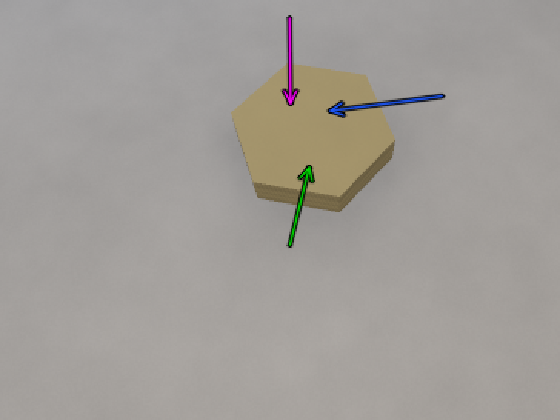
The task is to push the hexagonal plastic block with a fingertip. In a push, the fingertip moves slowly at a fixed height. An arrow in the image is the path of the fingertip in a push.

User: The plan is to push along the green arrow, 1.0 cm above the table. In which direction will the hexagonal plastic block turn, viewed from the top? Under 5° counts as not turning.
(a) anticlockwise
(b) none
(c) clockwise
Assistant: b
